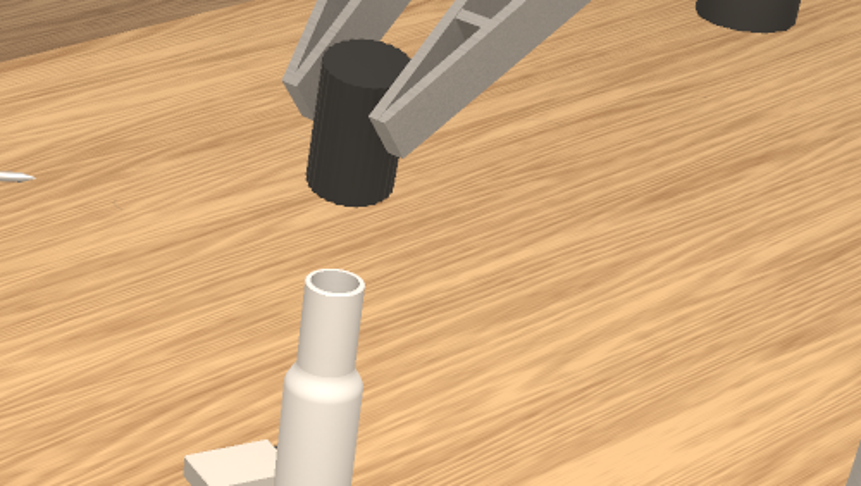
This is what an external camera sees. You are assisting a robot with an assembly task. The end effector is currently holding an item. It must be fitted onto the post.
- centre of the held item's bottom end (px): (349, 181)
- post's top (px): (335, 281)
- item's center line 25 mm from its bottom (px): (366, 75)
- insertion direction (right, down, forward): [-0.06, 0.86, 0.51]
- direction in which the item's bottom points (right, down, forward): [-0.07, 0.74, 0.66]
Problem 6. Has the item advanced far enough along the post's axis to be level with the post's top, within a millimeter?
no
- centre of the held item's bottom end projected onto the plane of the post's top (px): (338, 283)
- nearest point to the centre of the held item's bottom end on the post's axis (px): (346, 179)
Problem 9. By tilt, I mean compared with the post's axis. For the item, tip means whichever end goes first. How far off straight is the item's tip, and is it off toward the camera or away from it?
11°, away from the camera
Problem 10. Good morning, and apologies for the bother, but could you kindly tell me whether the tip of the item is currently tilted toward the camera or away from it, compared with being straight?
Away
